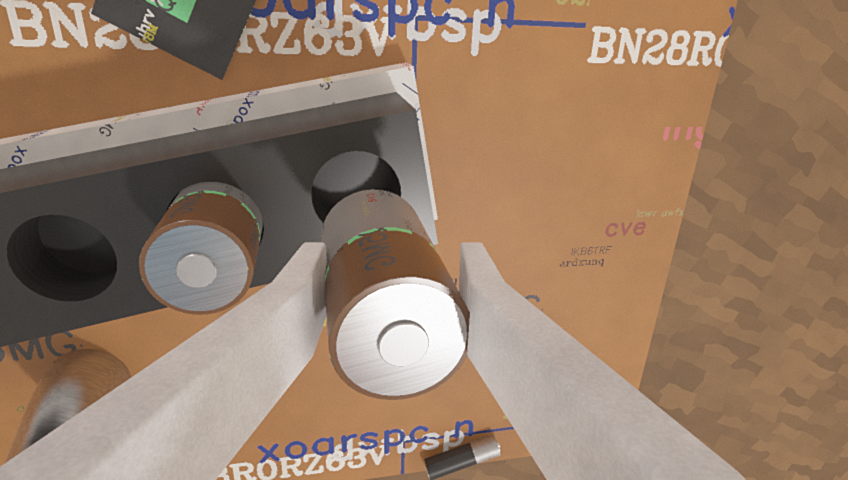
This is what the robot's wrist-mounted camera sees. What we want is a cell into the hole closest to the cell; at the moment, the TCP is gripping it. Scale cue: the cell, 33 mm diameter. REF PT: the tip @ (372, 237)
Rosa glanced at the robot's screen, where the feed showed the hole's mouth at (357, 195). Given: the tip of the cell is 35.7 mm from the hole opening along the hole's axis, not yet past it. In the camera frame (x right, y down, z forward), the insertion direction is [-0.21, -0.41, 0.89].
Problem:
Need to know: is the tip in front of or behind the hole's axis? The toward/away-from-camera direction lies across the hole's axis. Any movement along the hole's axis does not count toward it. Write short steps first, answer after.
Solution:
Tip at (372, 237), hole at (357, 195)
Gap along the axis ≈ 35.7 mm
Pushed straight in, it lands at (361, 201)
Its miss has a component of 7.4 px away from the viewer
Scale that way ≈ 2.45 px/mm
Offset = 7.4 / 2.45 = 3.0 mm
So: behind
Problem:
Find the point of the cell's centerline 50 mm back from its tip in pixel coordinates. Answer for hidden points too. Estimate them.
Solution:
(395, 316)
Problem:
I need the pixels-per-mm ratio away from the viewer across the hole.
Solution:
2.5
